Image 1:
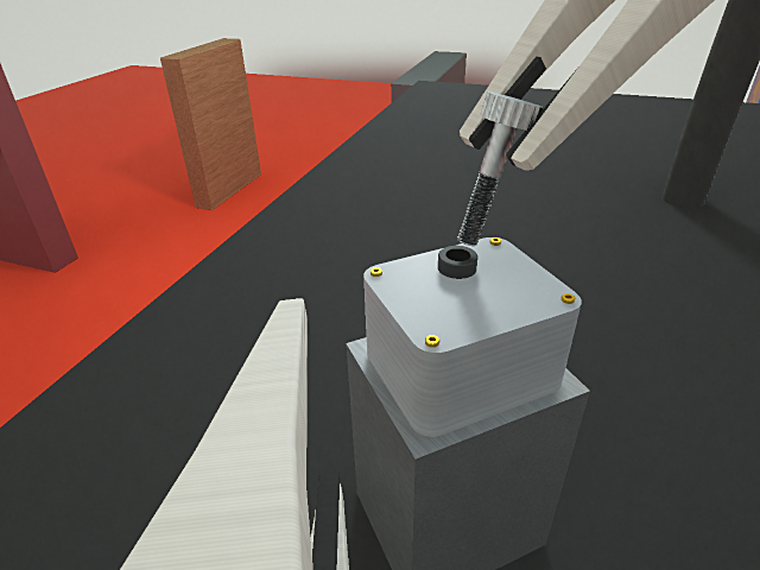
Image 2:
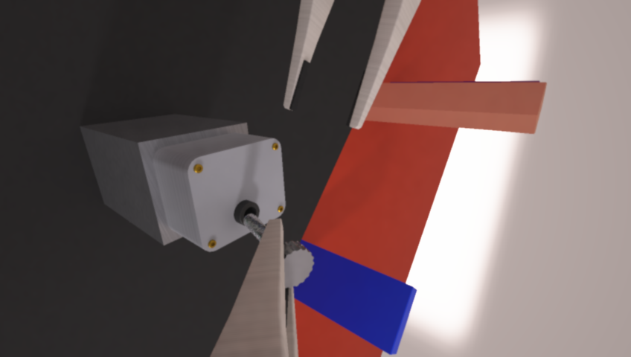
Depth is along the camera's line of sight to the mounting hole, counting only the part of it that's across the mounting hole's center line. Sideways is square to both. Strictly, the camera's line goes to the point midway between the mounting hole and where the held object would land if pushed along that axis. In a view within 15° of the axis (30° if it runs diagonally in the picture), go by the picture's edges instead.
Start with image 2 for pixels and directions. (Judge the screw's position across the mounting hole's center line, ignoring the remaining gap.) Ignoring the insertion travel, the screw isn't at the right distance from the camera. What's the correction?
Move it farther from the camera.
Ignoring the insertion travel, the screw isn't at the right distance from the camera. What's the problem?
It's too close to the camera.
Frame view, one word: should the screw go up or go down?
up
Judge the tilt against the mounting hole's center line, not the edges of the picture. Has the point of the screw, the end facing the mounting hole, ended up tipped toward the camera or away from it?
Away from it
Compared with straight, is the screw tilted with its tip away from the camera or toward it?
It's tilted with its tip away from the camera.
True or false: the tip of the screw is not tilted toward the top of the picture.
False
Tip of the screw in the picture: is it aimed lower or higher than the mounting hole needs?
higher
